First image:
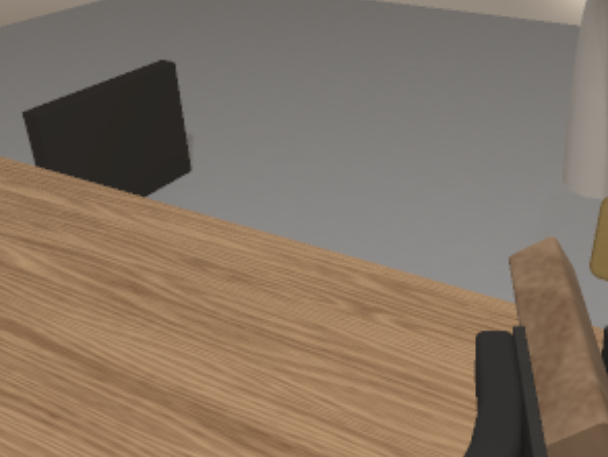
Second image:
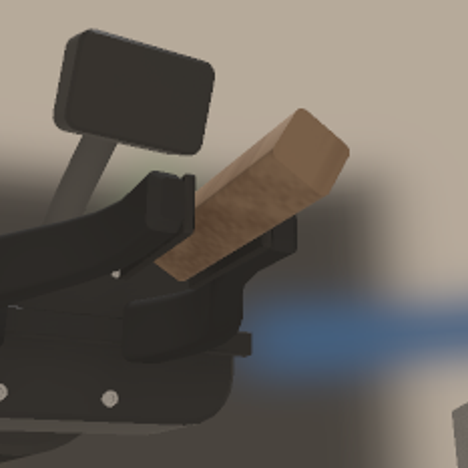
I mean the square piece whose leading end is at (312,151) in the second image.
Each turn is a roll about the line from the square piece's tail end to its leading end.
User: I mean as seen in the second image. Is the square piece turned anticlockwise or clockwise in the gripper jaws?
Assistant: Clockwise
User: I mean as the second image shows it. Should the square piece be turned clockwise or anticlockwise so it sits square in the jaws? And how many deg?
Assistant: Anticlockwise, 30°
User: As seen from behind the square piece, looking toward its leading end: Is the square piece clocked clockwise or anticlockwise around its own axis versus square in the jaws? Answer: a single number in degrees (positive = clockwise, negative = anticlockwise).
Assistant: -30
